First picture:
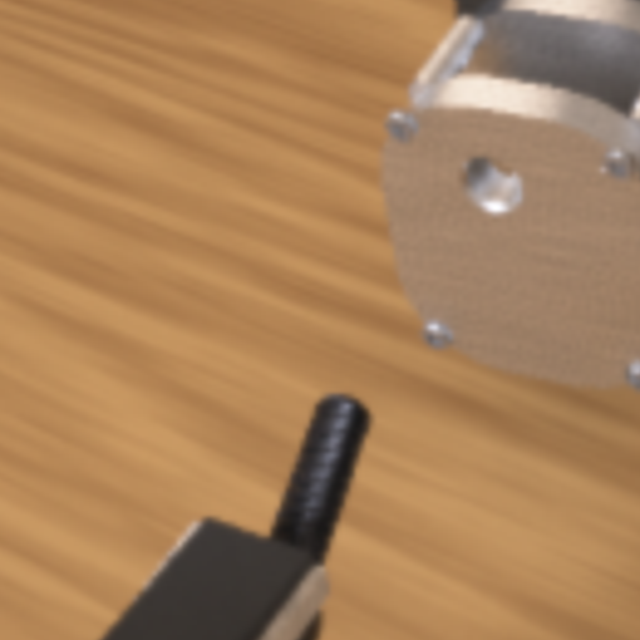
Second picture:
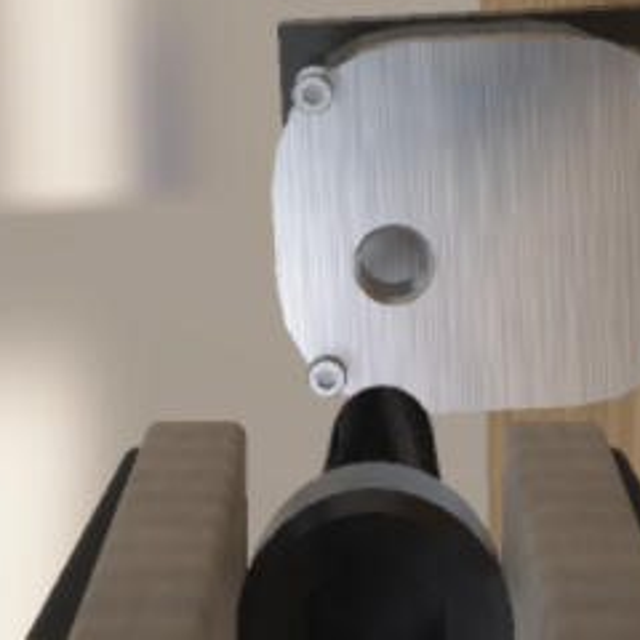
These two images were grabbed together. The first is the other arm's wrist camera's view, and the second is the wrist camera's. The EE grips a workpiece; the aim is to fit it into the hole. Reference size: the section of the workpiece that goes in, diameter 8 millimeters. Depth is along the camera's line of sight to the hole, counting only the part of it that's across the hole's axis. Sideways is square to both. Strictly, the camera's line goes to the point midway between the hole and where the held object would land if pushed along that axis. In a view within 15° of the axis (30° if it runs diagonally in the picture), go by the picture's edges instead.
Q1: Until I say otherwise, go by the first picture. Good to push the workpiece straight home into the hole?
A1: No. Swing the workpiece's tail end 9 degrees left and 7 degrees to the far side, pivoting on its tip. Shift the workpiece 2.8 mm to the far side. Then push it straight in.
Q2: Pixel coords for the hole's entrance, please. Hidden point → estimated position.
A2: (490, 184)
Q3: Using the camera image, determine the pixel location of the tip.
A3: (343, 413)
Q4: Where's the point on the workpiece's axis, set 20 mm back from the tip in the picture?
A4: (305, 522)
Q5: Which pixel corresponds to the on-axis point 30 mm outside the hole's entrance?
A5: (406, 316)
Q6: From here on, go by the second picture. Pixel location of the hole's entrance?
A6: (394, 265)
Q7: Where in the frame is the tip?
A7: (382, 435)
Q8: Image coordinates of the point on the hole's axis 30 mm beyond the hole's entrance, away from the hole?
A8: (404, 350)
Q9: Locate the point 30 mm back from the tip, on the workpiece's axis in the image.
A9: (377, 560)
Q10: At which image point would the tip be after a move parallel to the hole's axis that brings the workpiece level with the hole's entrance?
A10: (373, 255)
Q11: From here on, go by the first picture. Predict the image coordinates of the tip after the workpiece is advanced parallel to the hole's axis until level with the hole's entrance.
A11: (497, 173)
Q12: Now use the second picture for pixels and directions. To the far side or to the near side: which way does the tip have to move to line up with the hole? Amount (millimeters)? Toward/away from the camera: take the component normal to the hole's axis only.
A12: Far side, 1.4 mm
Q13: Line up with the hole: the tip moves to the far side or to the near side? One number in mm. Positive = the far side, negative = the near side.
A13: 1.4
